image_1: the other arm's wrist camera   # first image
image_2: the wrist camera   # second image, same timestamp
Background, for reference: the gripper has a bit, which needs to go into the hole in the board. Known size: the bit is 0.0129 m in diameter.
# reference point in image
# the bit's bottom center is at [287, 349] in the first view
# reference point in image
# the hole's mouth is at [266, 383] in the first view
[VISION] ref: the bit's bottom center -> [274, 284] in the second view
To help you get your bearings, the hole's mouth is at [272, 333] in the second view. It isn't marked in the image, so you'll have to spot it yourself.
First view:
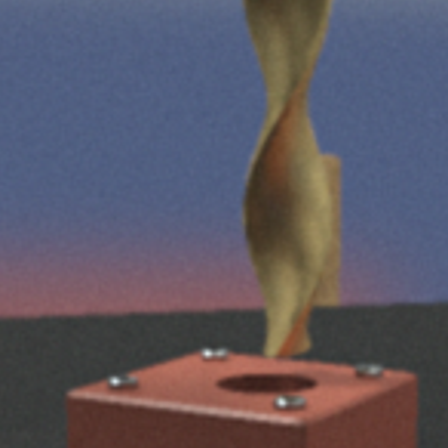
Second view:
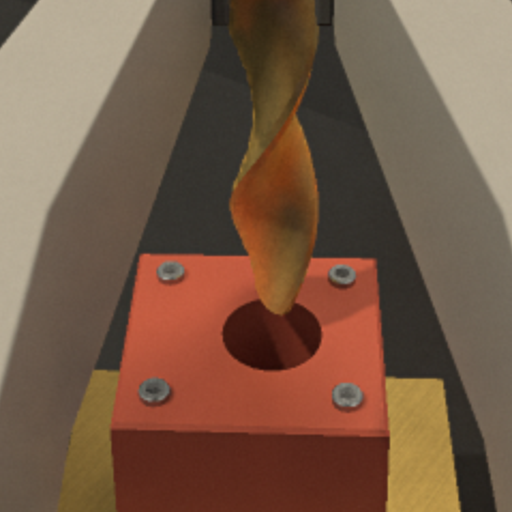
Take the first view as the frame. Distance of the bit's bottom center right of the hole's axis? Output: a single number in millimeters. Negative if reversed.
3.0
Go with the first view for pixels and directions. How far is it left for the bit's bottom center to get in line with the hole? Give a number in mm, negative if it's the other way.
3.0
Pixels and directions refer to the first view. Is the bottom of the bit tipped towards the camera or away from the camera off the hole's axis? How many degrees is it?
0.0°
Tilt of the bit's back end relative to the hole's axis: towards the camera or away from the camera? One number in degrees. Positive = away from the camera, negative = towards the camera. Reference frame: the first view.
0.0
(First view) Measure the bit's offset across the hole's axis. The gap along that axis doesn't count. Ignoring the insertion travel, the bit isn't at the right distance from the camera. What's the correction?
Bring it closer to the camera.
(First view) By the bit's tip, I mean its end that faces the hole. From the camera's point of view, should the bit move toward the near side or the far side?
Toward the near side.
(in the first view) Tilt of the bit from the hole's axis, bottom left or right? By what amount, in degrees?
0.0°
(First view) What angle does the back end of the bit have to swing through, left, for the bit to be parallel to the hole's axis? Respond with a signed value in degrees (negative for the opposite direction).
0.0
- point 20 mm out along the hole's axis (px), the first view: [266, 243]
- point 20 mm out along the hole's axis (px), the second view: [271, 222]
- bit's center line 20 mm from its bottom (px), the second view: [273, 174]
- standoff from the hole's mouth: 4.1 mm
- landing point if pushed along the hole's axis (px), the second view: [274, 305]
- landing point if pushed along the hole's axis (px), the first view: [287, 376]
